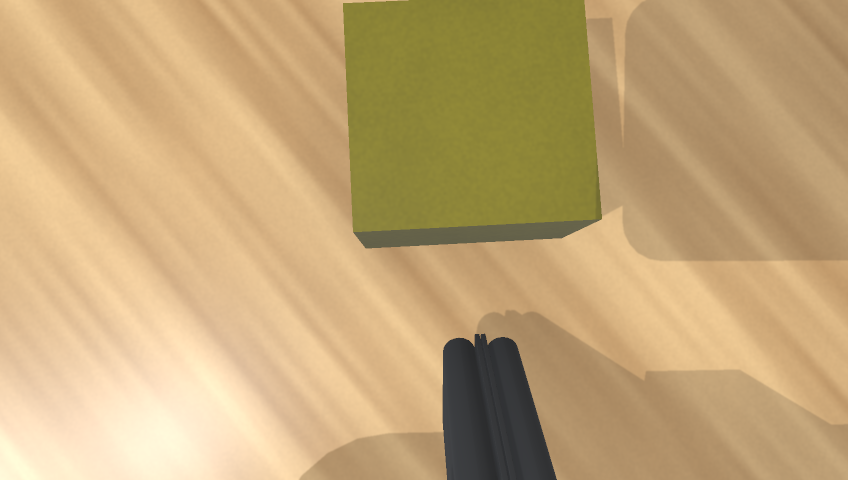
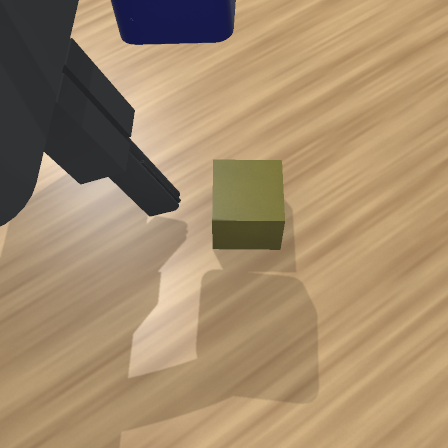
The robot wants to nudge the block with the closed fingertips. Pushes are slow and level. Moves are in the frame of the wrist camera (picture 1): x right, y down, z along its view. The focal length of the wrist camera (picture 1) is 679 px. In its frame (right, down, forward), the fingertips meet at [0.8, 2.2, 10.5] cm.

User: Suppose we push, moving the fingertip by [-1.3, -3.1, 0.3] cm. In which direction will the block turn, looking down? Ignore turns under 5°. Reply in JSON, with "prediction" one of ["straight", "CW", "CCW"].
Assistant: {"prediction": "CW"}

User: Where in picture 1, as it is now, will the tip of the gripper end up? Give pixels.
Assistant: [392, 184]

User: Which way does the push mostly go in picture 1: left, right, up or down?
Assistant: up

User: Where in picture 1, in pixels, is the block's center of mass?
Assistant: [463, 133]

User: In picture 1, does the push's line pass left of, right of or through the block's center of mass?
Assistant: Left of it
